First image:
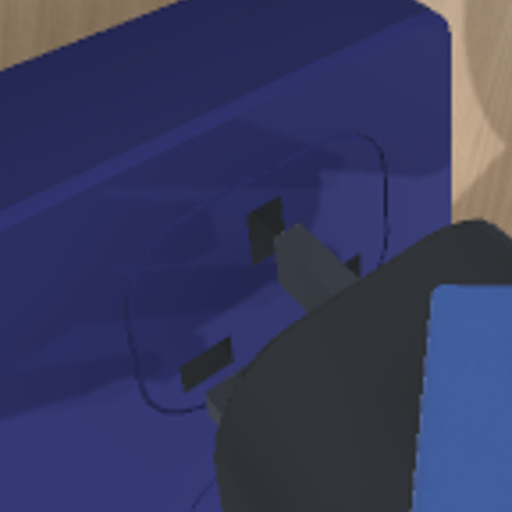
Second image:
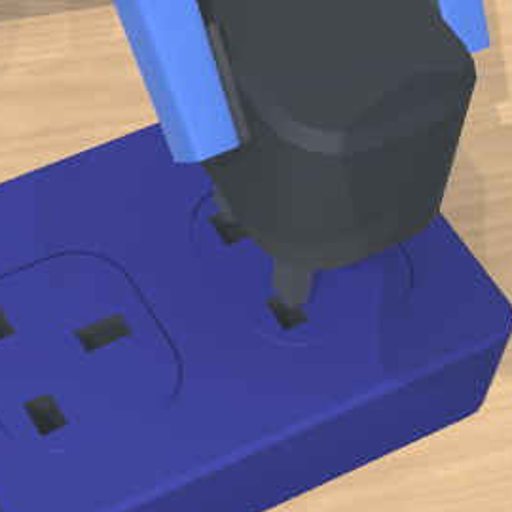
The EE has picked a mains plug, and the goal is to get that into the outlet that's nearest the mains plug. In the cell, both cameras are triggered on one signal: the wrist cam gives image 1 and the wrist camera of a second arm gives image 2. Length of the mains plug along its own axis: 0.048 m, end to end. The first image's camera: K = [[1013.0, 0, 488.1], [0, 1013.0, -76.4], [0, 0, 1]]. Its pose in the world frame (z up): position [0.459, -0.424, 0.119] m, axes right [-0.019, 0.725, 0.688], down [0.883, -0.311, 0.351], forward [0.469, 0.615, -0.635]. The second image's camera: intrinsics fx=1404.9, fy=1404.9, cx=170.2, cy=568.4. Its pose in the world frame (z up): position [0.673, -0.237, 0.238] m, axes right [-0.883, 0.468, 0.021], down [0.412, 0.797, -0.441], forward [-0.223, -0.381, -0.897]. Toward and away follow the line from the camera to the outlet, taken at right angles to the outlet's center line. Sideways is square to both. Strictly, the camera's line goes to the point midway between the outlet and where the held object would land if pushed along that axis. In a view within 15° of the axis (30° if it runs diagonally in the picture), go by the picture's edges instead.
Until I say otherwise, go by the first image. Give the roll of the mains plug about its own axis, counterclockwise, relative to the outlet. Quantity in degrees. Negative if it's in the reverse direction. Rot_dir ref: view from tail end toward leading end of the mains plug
0
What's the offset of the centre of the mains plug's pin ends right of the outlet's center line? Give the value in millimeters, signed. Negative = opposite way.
0.0
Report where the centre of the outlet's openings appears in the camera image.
(271, 271)
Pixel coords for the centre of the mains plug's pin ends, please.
(291, 291)
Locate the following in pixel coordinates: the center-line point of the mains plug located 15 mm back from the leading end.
(358, 361)
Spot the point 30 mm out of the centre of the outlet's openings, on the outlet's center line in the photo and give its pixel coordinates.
(411, 415)
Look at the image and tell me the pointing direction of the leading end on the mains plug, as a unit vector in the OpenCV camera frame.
[-0.69, -0.35, 0.63]
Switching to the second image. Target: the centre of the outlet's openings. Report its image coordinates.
(301, 249)
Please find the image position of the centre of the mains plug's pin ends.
(303, 233)
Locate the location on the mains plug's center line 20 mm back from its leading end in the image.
(315, 157)
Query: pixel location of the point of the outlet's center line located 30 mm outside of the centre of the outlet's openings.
(319, 135)
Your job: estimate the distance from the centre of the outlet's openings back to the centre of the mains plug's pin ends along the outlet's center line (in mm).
4.8
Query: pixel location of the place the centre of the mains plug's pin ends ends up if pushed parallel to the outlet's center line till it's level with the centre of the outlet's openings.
(301, 249)
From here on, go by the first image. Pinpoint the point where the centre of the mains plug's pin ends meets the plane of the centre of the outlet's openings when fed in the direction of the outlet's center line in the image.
(271, 271)
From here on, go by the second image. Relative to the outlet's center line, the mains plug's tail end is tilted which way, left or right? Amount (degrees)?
0°
